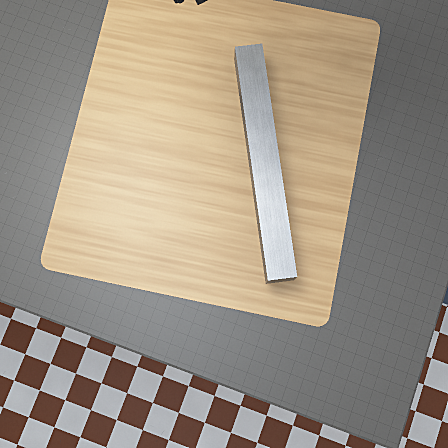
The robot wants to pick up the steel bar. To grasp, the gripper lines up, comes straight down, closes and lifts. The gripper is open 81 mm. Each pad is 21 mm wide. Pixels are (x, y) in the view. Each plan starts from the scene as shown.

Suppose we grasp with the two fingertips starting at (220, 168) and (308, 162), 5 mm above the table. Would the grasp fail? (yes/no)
no

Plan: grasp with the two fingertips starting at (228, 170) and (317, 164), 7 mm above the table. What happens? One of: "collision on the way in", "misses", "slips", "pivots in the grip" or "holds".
holds

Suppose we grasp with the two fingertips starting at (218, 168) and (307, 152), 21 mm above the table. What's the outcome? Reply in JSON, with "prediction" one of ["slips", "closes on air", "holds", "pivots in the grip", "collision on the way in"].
{"prediction": "holds"}

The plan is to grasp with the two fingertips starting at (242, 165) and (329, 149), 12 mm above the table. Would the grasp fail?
No

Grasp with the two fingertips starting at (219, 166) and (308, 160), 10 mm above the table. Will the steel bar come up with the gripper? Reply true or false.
true

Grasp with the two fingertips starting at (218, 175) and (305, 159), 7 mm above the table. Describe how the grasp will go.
It's held firmly, and lifts cleanly.
